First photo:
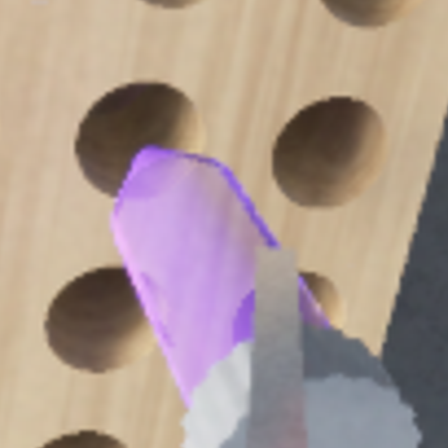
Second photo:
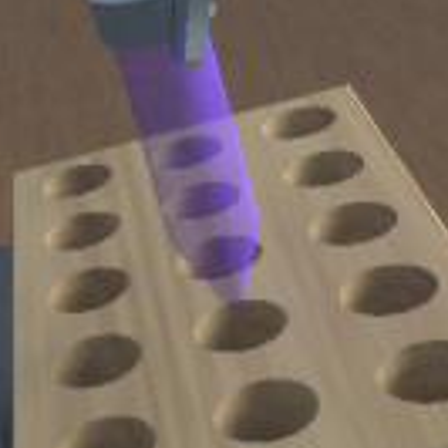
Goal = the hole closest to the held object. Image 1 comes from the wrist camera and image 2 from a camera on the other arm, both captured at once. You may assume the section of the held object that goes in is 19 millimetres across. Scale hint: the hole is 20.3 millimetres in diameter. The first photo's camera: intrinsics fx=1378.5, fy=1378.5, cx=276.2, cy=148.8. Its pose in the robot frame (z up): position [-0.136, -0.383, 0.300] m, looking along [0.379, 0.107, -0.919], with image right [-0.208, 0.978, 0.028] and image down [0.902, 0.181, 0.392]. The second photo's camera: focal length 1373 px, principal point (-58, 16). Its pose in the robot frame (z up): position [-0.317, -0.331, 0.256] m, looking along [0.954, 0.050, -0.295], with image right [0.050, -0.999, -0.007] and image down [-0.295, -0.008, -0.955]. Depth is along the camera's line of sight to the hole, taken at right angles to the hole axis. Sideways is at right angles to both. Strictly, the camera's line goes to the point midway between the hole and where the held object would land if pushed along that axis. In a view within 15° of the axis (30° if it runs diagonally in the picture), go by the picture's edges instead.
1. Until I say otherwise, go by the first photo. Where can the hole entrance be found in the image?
(140, 142)
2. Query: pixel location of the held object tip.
(150, 161)
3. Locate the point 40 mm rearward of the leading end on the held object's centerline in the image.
(225, 301)
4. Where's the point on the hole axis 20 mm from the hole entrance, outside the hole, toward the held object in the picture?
(172, 202)
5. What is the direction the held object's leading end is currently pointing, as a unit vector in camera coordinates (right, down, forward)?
[-0.31, -0.43, 0.85]
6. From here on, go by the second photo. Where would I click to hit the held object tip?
(232, 298)
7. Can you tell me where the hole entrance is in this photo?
(240, 325)
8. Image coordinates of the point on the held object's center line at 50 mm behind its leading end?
(174, 87)
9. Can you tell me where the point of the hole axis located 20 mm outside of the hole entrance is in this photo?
(217, 244)
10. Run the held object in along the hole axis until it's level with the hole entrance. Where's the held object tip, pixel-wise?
(240, 325)
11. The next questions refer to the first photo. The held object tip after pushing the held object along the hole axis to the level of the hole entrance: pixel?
(140, 142)
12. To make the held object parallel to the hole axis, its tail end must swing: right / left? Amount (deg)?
0°
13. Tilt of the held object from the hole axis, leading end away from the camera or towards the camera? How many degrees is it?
0°
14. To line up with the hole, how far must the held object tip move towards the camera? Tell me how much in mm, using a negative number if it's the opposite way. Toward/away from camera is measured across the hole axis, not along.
+0.1
